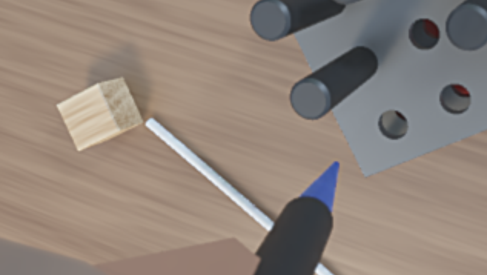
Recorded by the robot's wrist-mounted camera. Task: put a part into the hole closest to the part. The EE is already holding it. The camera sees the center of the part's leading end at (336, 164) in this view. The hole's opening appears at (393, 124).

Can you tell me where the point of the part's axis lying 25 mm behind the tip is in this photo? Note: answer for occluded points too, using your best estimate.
(319, 197)
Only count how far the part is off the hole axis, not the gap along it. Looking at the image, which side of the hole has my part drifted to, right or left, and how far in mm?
Left, 5 mm
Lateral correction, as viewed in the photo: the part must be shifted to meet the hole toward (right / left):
Right
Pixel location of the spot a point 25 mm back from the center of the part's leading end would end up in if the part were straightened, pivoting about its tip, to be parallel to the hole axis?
(299, 203)
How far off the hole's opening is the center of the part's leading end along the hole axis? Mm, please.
42 mm
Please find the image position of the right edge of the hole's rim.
(408, 126)
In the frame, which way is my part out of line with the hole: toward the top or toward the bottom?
top
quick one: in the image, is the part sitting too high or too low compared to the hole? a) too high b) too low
a
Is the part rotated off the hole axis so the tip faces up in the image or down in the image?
Down
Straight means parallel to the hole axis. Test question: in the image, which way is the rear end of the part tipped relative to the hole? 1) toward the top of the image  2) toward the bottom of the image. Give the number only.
1
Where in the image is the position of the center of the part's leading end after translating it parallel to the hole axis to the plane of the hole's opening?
(379, 118)
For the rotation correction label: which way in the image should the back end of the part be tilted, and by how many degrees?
Left, 11°
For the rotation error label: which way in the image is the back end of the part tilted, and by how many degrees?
Right, 11°
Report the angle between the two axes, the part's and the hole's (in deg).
11
